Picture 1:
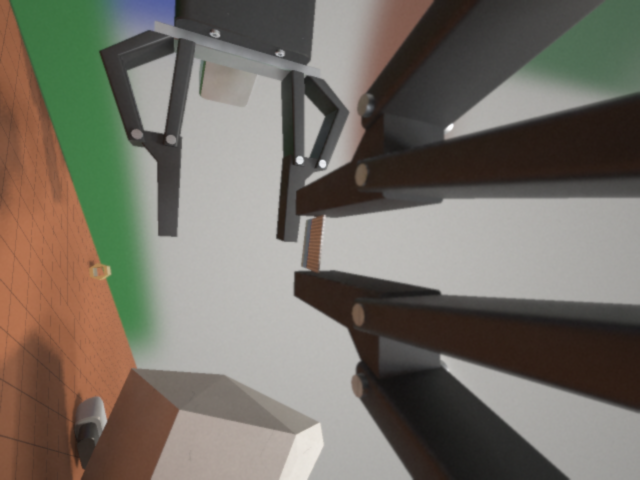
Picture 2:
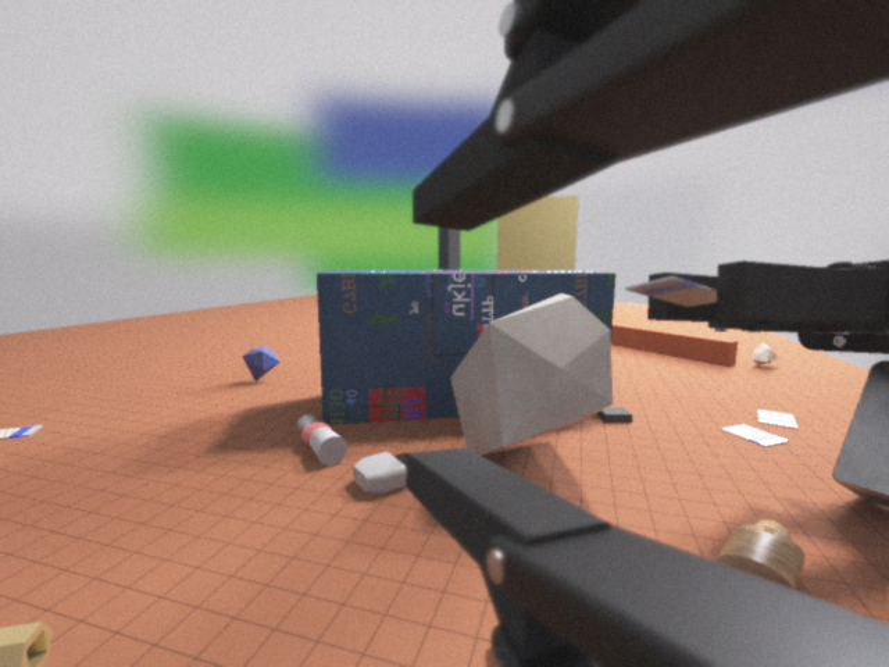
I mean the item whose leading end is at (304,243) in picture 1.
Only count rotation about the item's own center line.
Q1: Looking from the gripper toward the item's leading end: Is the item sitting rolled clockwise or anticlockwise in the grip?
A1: Clockwise

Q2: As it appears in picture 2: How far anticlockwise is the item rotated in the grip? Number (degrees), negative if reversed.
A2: 5

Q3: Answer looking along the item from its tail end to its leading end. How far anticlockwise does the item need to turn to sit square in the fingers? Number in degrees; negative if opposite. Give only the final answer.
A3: 5

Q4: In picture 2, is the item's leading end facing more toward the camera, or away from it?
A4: Toward
